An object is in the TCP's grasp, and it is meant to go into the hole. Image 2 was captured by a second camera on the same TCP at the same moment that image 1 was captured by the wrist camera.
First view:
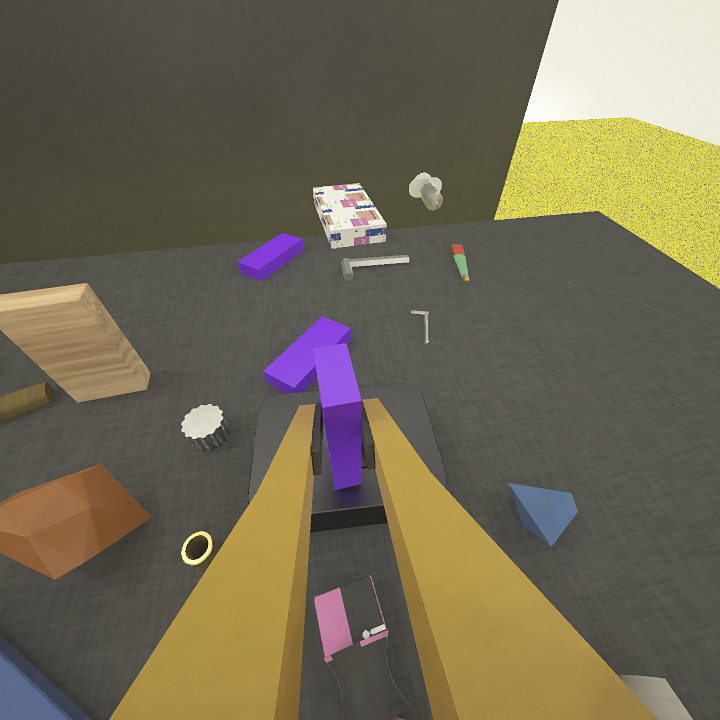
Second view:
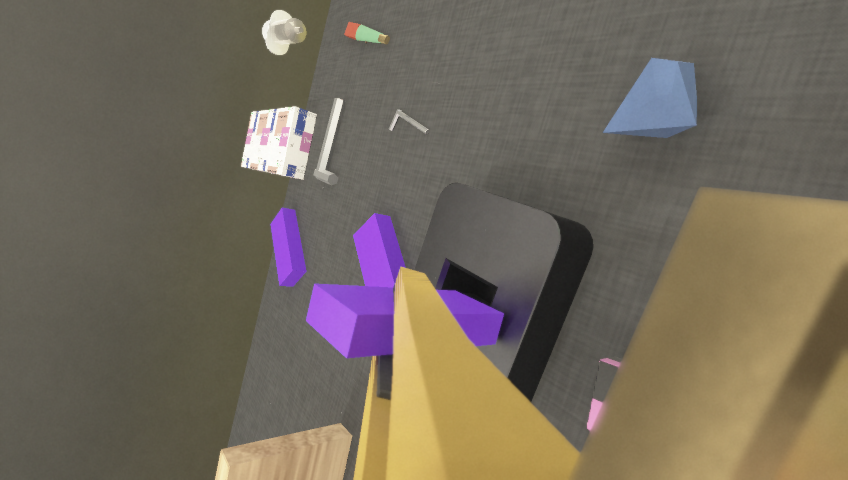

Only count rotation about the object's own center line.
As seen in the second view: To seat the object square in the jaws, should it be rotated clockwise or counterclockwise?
Clockwise
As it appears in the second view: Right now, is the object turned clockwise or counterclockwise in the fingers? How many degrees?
Counterclockwise, 6°
